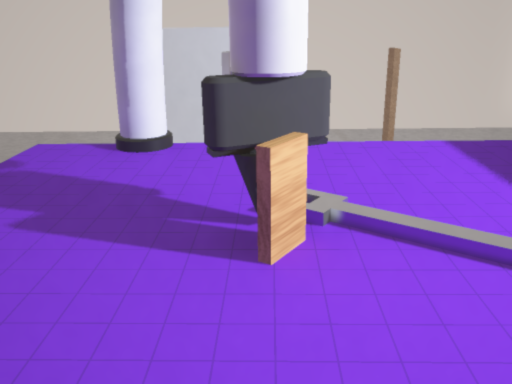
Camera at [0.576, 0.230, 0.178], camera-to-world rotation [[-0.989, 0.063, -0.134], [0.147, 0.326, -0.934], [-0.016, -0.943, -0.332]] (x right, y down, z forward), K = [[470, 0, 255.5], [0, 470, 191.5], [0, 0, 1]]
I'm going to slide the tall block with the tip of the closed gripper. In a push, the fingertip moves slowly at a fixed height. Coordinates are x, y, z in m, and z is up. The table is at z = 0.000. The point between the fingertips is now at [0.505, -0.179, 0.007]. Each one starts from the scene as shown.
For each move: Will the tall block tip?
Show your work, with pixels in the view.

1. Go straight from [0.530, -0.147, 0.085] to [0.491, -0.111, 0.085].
Center of mass: [282, 197]
Path: [245, 146] to [301, 154]
The push is 0.085 m up, and the edge of the base is 0.006 m past the center of mass.
Tipping takes table friction over about 0.1, and most tables have more.
Answer: Yes.

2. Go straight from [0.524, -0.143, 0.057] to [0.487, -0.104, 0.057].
Center of mass: [282, 197]
Path: [253, 179] to [308, 191]
The push is 0.057 m up, and the edge of the base is 0.006 m past the center of mass.
Tipping takes table friction over about 0.1, and most tables have more.
Answer: Yes.
